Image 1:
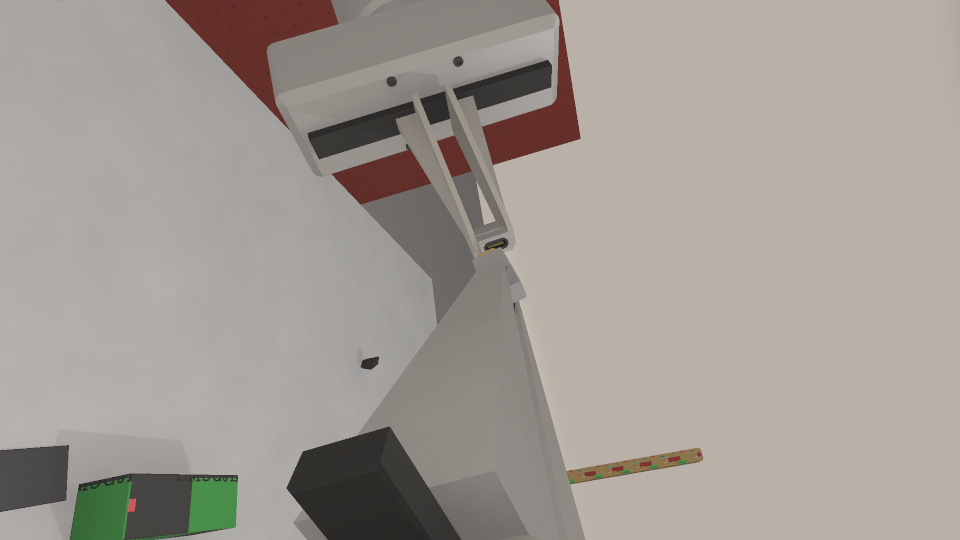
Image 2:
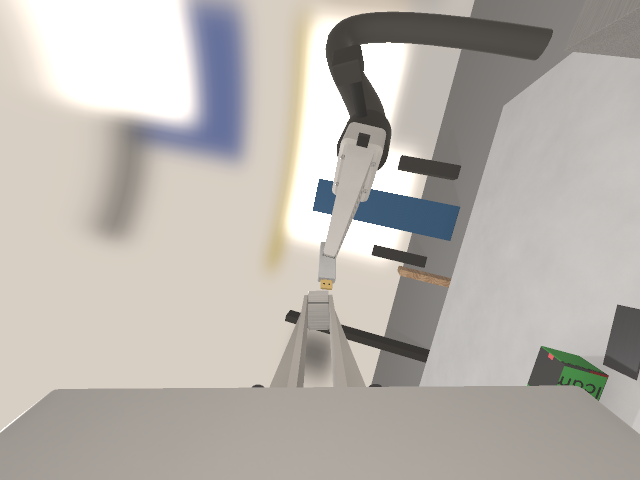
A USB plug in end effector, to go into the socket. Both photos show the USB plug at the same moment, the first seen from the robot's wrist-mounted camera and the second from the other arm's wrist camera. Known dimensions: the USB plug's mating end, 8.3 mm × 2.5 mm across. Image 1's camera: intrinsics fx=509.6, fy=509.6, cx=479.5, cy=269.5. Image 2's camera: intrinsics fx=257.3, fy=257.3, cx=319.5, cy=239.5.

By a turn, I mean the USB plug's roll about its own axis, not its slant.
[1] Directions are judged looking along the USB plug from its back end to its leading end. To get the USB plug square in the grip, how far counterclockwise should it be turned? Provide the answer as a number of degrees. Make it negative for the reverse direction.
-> 0
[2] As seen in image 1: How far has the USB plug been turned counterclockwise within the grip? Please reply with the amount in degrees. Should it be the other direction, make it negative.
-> 0
